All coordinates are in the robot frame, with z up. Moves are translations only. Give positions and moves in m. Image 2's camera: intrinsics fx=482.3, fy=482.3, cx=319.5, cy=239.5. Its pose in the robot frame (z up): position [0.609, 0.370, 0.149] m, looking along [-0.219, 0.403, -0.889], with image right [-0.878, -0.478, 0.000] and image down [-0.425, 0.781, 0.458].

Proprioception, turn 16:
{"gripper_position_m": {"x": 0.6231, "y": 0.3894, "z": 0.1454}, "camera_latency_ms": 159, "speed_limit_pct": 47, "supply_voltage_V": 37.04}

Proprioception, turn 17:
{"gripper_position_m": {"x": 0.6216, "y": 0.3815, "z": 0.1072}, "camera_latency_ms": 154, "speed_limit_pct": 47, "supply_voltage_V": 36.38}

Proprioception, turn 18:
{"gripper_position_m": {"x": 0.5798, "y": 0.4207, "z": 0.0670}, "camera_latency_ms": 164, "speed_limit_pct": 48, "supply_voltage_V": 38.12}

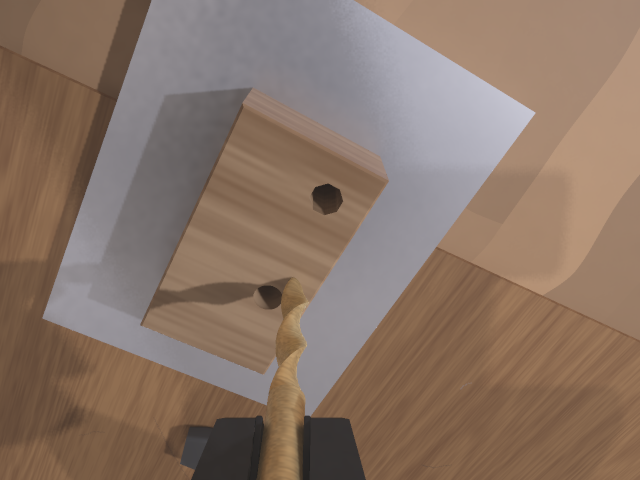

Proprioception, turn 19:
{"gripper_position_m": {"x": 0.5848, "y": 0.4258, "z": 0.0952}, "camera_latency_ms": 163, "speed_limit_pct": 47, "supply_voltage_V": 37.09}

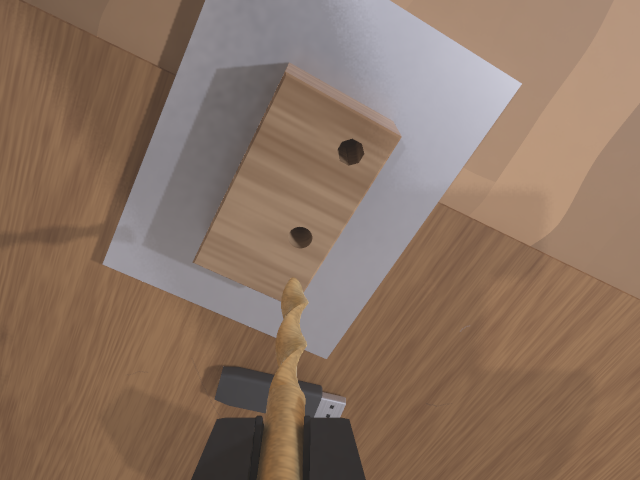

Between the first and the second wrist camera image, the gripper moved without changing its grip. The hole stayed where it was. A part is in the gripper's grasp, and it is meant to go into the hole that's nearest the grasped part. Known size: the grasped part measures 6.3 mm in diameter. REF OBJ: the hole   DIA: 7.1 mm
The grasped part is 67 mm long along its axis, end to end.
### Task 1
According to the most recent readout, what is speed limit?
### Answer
47%
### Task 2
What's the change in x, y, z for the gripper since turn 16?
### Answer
{"x": -0.0383, "y": 0.0364, "z": -0.0502}
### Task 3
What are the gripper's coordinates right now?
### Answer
{"x": 0.5848, "y": 0.4258, "z": 0.0952}
